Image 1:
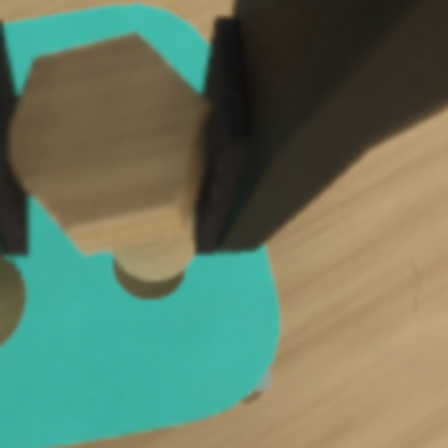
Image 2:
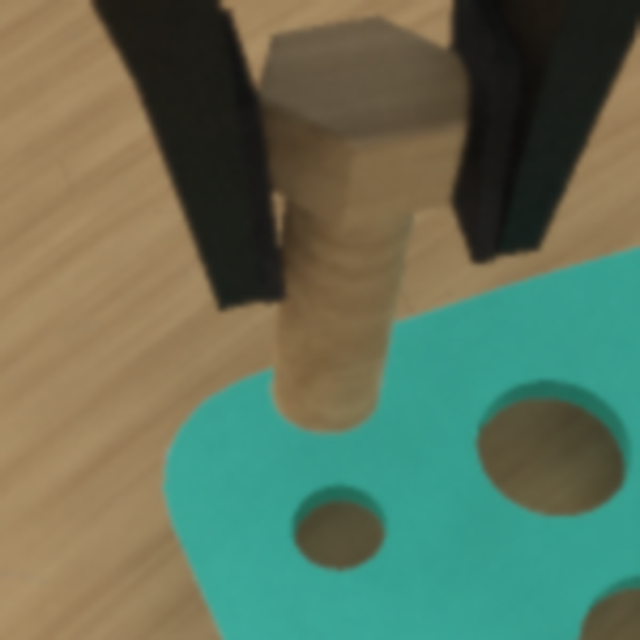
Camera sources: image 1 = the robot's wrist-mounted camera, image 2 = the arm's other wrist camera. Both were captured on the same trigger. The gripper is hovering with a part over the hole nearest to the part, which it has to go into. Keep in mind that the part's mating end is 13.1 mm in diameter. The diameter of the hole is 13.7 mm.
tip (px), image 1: (154, 236)
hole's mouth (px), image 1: (149, 264)
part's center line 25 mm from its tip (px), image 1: (134, 195)
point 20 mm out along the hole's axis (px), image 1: (154, 228)
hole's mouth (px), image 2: (339, 527)
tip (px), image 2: (325, 391)
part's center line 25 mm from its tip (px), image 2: (342, 255)
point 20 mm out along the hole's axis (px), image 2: (334, 469)
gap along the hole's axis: 31.8 mm
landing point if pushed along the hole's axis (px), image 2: (334, 494)
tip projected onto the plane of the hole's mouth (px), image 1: (147, 292)
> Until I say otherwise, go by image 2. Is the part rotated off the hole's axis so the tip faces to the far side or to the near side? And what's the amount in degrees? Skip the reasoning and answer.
8° to the near side
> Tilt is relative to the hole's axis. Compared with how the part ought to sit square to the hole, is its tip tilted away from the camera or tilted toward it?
Toward it
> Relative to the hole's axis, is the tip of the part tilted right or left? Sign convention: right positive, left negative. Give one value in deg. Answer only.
-7
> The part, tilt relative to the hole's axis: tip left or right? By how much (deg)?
7° left
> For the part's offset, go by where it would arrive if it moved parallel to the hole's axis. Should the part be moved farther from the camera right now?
No
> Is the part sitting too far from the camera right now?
Yes
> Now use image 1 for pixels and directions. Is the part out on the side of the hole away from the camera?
No
